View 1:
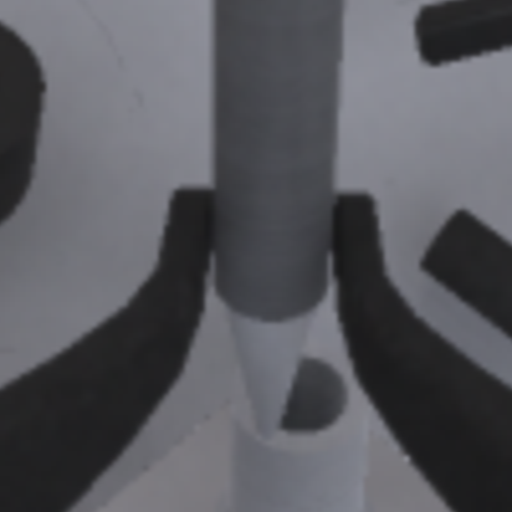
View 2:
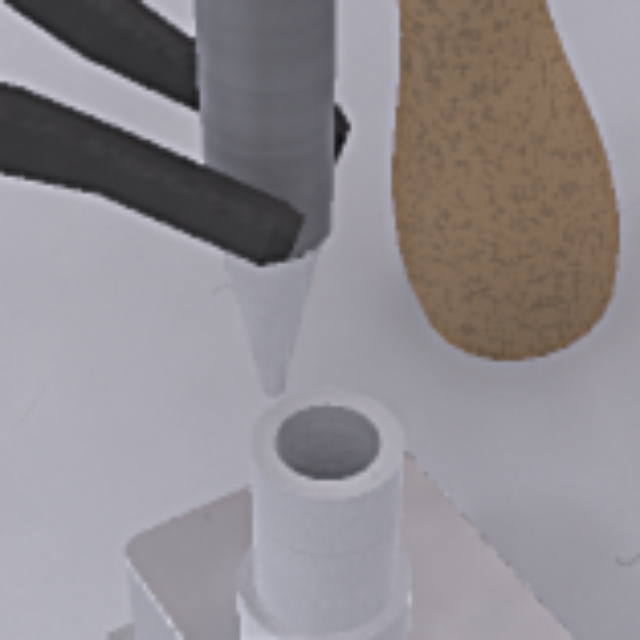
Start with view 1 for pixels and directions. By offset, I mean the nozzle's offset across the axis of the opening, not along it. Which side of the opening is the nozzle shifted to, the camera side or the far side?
The camera side, 7.5 mm.

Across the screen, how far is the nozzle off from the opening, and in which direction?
3.7 mm to the left

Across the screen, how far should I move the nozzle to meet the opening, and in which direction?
3.7 mm to the right
